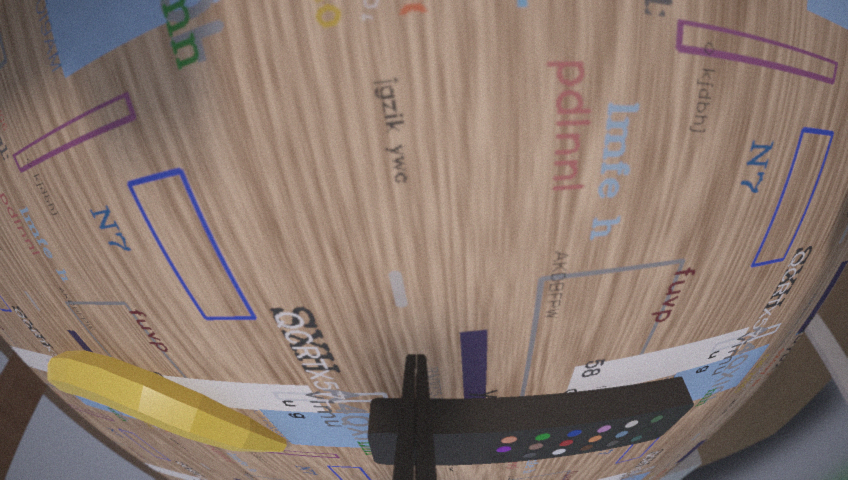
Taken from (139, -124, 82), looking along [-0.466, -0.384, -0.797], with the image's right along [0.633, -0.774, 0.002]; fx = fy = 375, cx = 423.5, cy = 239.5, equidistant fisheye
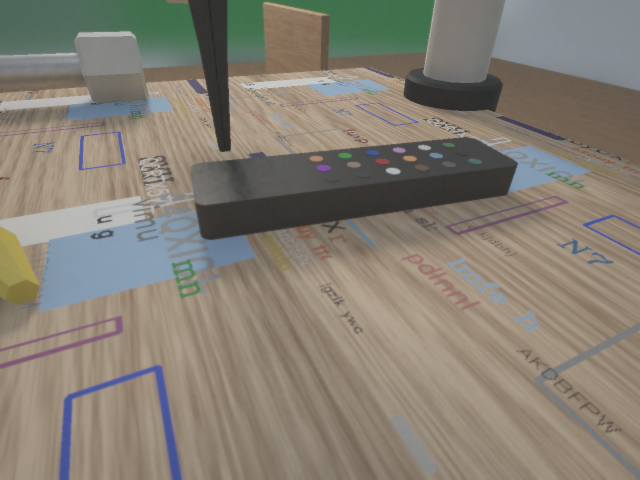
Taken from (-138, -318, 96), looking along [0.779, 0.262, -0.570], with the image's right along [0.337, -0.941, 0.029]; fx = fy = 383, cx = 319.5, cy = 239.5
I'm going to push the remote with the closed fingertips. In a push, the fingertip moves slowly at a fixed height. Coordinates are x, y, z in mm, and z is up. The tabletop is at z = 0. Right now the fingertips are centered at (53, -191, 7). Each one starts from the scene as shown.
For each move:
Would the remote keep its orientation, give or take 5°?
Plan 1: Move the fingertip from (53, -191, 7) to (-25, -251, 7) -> No.
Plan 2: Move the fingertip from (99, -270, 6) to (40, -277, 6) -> Yes.
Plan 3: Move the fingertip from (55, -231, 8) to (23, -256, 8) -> No.
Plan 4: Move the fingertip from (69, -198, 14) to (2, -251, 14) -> No.
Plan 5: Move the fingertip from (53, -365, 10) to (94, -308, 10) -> No.
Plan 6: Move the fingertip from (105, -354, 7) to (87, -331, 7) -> Yes.
